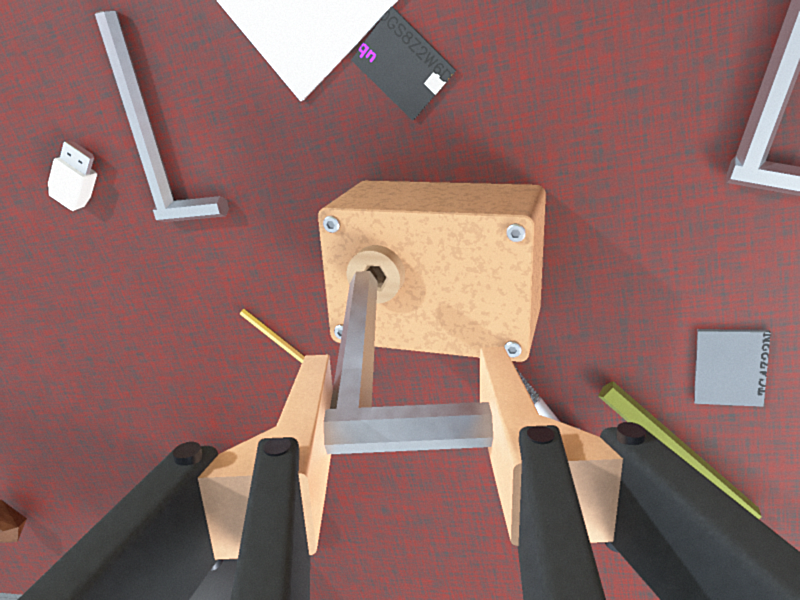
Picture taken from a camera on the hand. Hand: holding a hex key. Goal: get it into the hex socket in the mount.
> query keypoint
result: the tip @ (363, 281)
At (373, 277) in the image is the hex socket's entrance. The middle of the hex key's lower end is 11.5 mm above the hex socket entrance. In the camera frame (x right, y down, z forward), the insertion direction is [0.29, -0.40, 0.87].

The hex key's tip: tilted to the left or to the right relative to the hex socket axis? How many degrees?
Left, 18°
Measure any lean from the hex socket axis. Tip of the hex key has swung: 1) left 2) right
1
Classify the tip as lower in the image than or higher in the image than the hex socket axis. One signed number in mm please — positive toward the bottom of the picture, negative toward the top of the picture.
-3.2
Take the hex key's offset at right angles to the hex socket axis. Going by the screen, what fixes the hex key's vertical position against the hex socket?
Bring it lower
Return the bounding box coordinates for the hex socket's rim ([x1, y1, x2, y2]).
[361, 266, 385, 288]
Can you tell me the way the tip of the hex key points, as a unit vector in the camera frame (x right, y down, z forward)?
[-0.01, -0.39, 0.92]
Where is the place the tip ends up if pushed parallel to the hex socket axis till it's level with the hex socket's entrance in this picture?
(375, 269)
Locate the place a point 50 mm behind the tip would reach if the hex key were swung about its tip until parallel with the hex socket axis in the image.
(297, 354)
